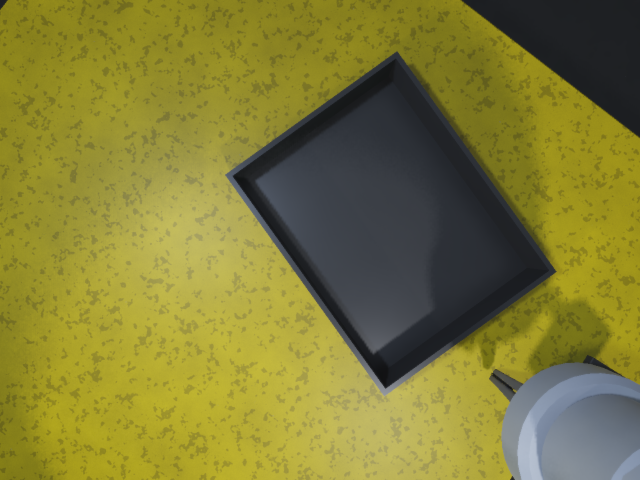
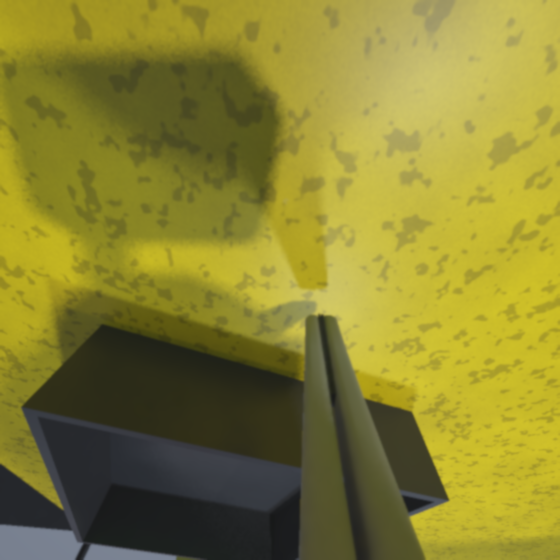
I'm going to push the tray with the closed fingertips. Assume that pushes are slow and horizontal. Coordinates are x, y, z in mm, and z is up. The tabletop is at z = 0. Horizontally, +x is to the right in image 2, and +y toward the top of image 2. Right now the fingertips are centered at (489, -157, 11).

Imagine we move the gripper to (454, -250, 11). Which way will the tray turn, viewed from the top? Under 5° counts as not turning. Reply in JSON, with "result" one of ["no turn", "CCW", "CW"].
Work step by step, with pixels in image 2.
The push goes from (320, 319) to (240, 442).
In image 2, it goes mostly down.
The center of mass is at (220, 473).
The push's line passes through the center of mass.
Pushing down, through the center of mass, slides it with almost no turn.
Answer: {"result": "no turn"}
